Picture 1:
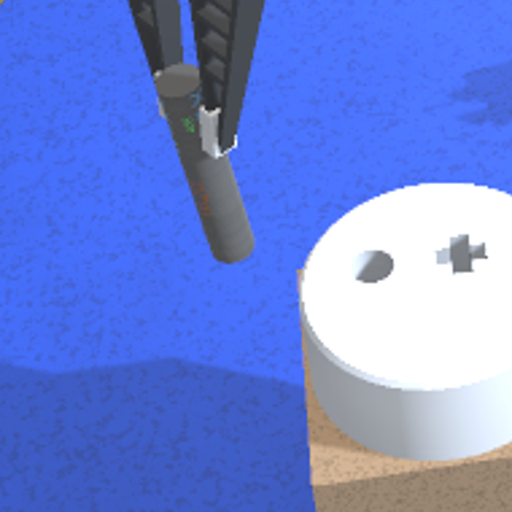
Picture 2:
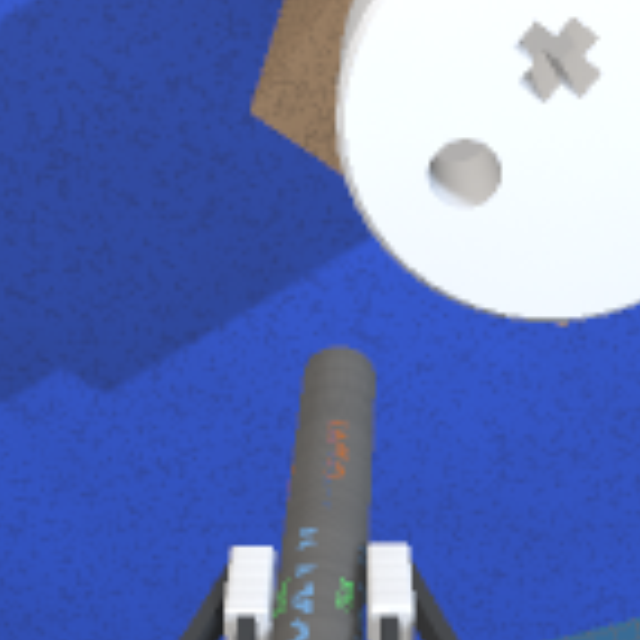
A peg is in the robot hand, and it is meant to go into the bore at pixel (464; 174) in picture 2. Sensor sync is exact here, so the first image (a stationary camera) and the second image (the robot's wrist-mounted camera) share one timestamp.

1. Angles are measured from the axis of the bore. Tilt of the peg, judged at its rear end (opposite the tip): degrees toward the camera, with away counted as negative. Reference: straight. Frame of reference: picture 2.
-5°
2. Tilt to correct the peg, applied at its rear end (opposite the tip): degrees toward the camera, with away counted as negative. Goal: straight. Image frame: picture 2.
5°
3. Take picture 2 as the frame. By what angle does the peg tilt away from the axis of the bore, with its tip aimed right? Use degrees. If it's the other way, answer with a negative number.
2
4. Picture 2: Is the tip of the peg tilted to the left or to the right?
The tip is tilted to the right.
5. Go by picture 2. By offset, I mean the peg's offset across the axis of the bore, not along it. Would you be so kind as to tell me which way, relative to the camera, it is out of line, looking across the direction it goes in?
Away from the camera
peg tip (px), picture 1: (233, 246)
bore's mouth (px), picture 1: (372, 266)
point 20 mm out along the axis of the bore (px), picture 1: (365, 216)
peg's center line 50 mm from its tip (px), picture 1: (192, 121)
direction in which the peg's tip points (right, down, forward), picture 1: [0.07, 0.74, 0.67]
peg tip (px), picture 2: (339, 376)
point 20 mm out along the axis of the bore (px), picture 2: (474, 221)
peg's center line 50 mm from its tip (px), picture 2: (321, 594)
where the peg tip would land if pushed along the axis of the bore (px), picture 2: (341, 329)
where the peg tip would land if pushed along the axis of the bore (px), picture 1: (240, 286)
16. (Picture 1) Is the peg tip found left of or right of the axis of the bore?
left
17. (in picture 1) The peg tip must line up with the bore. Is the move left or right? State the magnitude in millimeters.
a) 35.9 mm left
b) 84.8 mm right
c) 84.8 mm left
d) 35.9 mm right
d
